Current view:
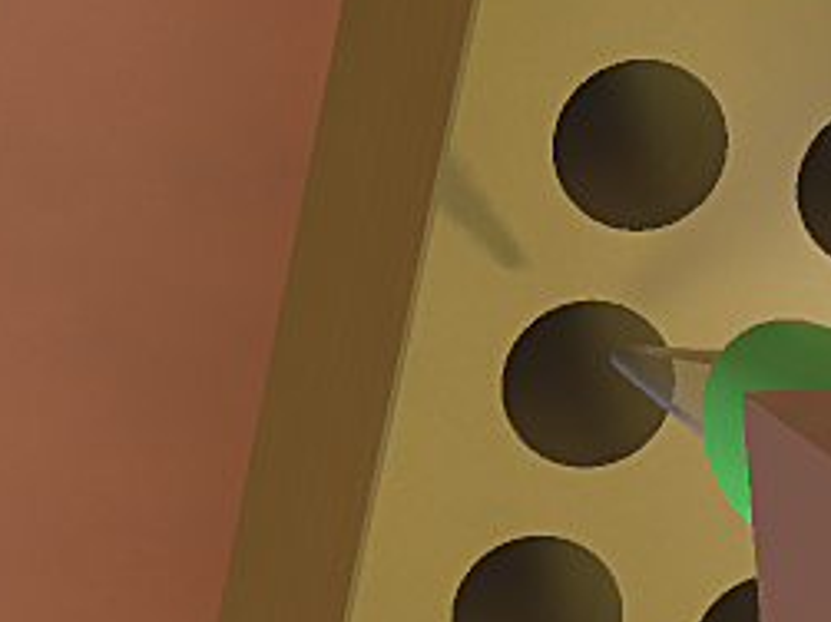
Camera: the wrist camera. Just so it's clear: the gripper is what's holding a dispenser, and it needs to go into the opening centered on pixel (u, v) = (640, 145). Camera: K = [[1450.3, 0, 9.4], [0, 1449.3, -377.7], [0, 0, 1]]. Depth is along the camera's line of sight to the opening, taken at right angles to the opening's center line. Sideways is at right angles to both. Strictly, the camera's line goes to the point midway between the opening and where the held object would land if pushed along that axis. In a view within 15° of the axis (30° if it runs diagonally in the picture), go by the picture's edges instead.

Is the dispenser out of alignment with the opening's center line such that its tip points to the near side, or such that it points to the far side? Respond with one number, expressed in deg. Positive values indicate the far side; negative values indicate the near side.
+15
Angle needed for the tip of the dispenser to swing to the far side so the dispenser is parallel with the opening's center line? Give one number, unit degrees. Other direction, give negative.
-15
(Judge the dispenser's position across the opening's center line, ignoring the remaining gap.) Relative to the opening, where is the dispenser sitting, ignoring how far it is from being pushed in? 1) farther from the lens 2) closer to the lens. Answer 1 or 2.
1
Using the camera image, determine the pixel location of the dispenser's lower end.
(621, 357)
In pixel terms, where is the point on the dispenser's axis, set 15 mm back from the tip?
(691, 386)
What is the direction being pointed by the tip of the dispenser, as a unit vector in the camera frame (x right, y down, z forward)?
[-0.05, 0.30, 0.95]
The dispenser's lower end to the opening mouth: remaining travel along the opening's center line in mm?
7.8 mm
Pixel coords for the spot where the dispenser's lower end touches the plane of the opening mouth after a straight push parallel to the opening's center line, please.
(590, 316)
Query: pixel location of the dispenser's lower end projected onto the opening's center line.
(674, 177)
